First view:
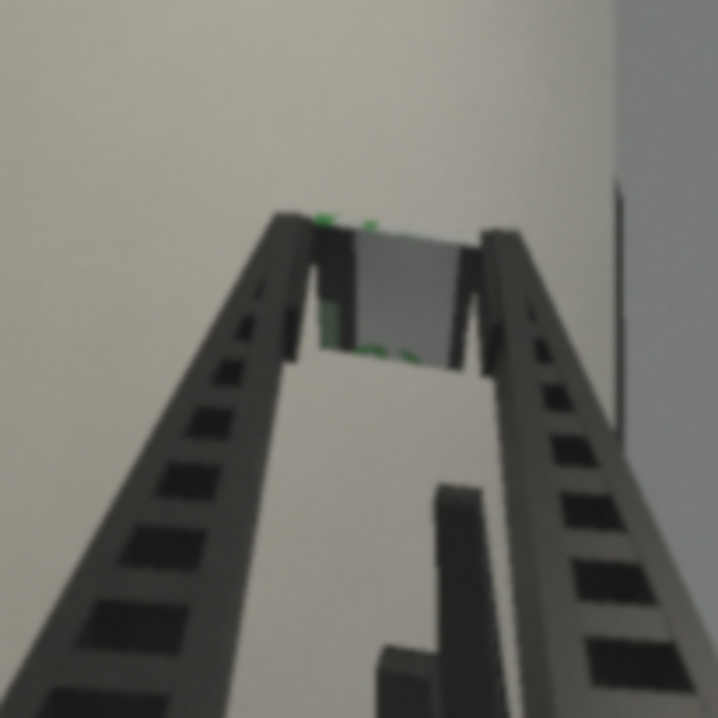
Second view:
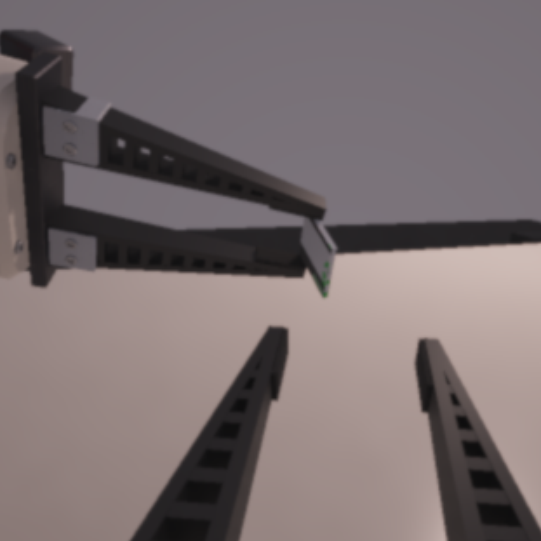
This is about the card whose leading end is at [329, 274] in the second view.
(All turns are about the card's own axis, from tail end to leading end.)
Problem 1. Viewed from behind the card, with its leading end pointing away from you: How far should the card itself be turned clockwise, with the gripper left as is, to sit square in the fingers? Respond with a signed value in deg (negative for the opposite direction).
-8
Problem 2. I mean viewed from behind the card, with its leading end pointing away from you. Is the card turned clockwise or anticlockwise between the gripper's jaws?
clockwise
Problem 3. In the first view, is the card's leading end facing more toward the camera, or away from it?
away
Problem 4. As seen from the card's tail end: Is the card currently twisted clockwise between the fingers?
yes
